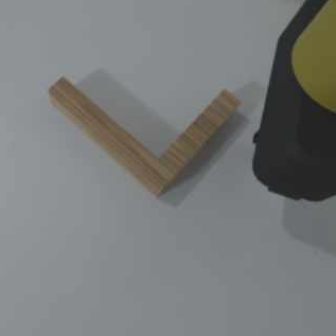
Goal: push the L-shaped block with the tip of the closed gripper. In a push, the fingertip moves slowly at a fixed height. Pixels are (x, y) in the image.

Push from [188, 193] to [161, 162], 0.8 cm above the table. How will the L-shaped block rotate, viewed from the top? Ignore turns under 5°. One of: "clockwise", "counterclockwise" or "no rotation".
no rotation
